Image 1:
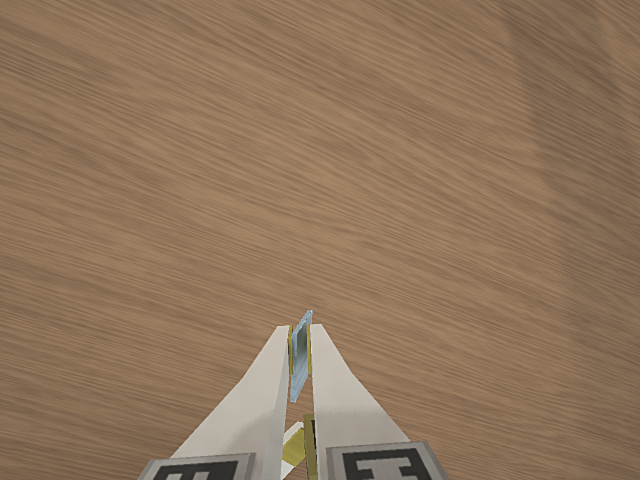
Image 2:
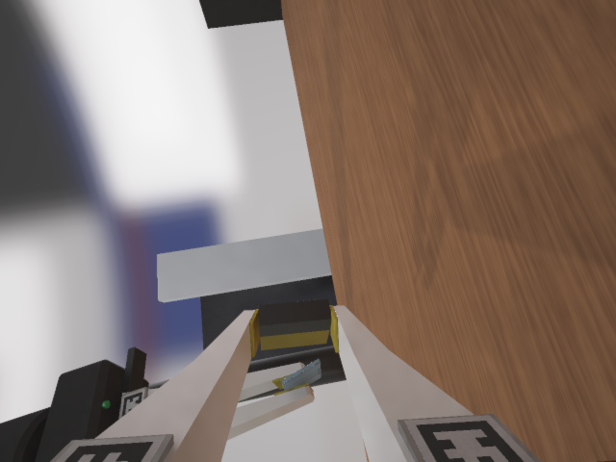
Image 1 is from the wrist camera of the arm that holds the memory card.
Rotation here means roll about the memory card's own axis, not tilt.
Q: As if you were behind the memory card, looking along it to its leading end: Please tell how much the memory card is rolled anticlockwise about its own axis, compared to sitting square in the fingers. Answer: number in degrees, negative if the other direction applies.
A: -16.6

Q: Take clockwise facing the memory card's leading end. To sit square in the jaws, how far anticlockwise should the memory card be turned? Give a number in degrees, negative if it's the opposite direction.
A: -16.6

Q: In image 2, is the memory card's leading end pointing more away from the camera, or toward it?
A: toward
